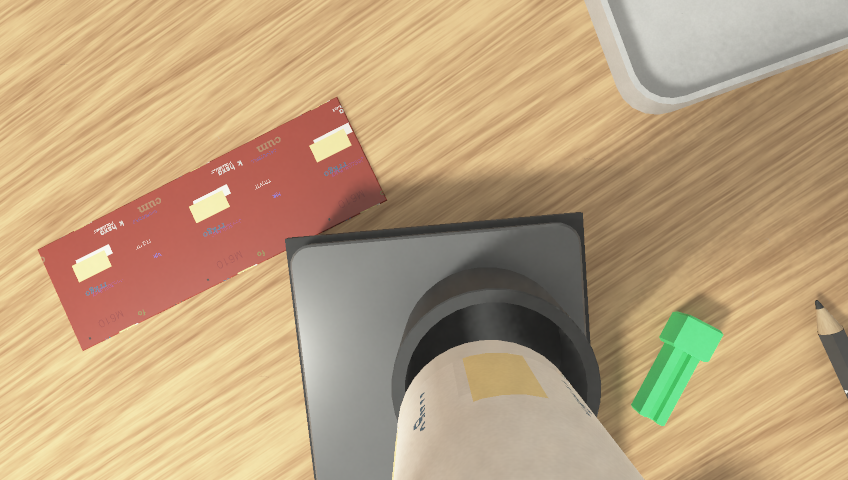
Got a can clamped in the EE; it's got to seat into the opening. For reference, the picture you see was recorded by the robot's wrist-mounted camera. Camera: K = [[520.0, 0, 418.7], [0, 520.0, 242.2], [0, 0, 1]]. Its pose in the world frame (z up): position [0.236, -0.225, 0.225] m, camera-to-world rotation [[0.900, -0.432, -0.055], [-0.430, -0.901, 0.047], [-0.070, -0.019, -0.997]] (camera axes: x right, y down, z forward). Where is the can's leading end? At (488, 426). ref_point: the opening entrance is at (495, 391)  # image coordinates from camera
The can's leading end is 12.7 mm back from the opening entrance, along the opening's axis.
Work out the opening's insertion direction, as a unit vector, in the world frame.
[0.05, 0.13, -0.99]
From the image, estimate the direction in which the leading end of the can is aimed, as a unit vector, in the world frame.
[-0.01, 0.14, -0.99]
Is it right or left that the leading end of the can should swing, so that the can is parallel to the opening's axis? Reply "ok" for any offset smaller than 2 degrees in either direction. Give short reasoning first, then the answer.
Leading end at (488, 426)
20 mm back along its center line: (499, 466)
If it were straight, that would be at (494, 467)
The difference has a component of 5.2 px right
At about 4.46 px/mm, that's 5.2 / 4.46 = 1.2 mm
Its rear end leans asin(1.2 / 20) = 3° that way, so its leading end points left
=> Right
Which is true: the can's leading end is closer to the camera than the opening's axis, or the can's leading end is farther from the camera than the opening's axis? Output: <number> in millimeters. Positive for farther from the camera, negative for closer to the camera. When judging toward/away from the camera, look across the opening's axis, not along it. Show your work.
Leading end at (488, 426), opening at (495, 391)
Gap along the axis ≈ 12.7 mm
Pushed straight in, it lands at (485, 405)
Its miss has a component of 12.4 px farther from the camera
Scale that way ≈ 3.35 px/mm
Offset = 12.4 / 3.35 = 3.7 mm
=> 3.7
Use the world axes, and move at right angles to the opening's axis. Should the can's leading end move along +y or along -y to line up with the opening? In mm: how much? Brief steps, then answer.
Move right ≈ 3.6 mm, along [0.97, -0.26, 0.01]
Move farther from the camera ≈ -3.7 mm, along [-0.26, -0.96, -0.14]
y: 3.6 × -0.26 + -3.7 × -0.96 = 2.6 mm
=> 2.6 mm +y
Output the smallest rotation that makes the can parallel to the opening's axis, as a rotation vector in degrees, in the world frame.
[0, -3, 0]
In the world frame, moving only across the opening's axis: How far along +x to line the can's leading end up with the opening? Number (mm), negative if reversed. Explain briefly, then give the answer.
Move right ≈ 3.6 mm, along [0.97, -0.26, 0.01]
Move farther from the camera ≈ -3.7 mm, along [-0.26, -0.96, -0.14]
x: 3.6 × 0.97 + -3.7 × -0.26 = 4.5 mm
=> 4.5
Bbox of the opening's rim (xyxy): [404, 302, 587, 476]
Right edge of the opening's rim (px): (586, 376)
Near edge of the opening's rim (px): (479, 303)
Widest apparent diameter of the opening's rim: 182 px
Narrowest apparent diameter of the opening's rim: 173 px
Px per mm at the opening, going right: 3.5
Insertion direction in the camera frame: [0.06, -0.12, 0.99]
